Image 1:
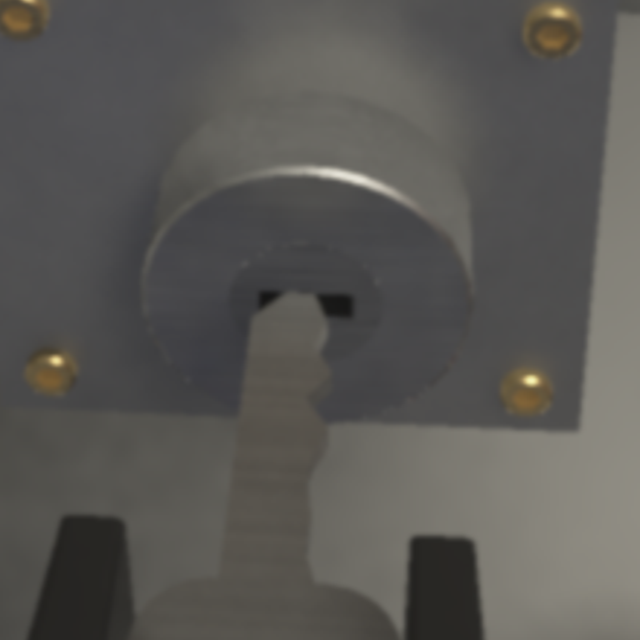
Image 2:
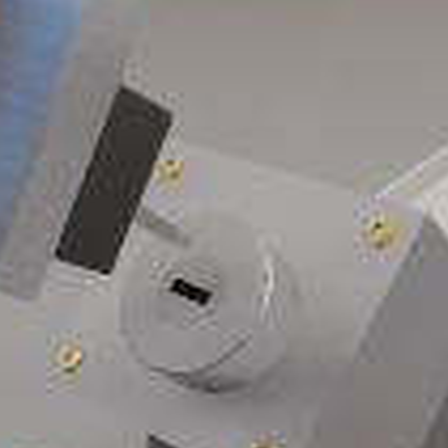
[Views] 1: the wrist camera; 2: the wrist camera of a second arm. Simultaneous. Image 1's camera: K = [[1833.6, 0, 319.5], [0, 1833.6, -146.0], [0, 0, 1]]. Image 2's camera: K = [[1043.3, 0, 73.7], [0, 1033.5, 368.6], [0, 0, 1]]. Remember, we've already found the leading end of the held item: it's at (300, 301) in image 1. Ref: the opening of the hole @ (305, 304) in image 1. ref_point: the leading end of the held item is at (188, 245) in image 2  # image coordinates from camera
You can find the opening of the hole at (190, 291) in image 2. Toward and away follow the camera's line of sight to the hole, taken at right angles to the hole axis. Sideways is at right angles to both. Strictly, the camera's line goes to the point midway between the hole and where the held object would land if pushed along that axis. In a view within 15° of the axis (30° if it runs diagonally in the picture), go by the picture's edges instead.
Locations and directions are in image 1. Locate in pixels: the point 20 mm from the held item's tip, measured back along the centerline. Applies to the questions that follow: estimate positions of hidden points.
(281, 496)

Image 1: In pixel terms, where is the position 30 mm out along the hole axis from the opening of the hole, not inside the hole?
(278, 586)

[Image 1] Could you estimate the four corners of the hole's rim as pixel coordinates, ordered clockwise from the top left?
(258, 290), (353, 294), (352, 318), (258, 314)

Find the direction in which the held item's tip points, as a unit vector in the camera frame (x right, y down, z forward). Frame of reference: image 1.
[0.06, -0.50, 0.86]

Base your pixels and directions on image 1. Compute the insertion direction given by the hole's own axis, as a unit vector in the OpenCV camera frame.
[0.06, -0.46, 0.88]

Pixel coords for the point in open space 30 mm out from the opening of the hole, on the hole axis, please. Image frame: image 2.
(88, 221)

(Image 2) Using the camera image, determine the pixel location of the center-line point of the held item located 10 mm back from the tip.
(154, 223)

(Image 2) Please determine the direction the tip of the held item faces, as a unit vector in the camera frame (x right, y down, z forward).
[0.60, 0.25, 0.76]

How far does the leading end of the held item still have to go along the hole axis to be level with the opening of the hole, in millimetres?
6.5 mm

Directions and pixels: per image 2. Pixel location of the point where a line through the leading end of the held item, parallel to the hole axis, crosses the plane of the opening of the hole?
(207, 260)

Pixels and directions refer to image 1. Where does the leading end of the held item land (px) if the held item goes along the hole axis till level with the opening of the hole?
(305, 249)

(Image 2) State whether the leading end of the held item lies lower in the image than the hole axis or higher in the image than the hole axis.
higher

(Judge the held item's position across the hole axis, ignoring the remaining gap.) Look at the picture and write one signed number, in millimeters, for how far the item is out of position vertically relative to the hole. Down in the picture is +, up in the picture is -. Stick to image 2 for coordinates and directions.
-5.9 mm

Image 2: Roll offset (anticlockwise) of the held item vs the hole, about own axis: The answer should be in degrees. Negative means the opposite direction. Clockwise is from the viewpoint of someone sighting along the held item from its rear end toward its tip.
-0.9
